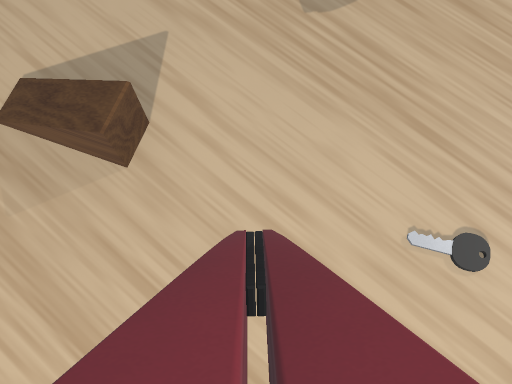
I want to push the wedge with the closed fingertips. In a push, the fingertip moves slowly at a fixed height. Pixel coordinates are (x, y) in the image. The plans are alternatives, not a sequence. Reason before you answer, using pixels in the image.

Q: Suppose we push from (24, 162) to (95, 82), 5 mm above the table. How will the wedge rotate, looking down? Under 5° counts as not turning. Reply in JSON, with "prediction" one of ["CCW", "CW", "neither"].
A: Center of mass: (82, 116)
Looking along the push, its line passes 16 mm left of the center of mass.
Pushing on the left turns it clockwise.
Answer: {"prediction": "CW"}

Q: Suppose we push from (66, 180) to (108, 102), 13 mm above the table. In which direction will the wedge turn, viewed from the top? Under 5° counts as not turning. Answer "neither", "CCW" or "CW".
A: Center of mass: (82, 116)
Looking along the push, its line passes 9 mm right of the center of mass.
Pushing on the right turns it counterclockwise.
Answer: CCW

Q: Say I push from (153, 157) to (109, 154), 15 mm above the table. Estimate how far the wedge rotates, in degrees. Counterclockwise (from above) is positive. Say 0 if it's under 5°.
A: Center of mass: (82, 116)
Looking along the push, its line passes 22 mm left of the center of mass.
Pushing on the left turns it clockwise.
Answer: -12

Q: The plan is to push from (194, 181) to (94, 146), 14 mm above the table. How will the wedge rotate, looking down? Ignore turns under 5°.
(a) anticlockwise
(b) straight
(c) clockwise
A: Center of mass: (82, 116)
Looking along the push, its line passes 14 mm left of the center of mass.
Pushing on the left turns it clockwise.
Answer: c
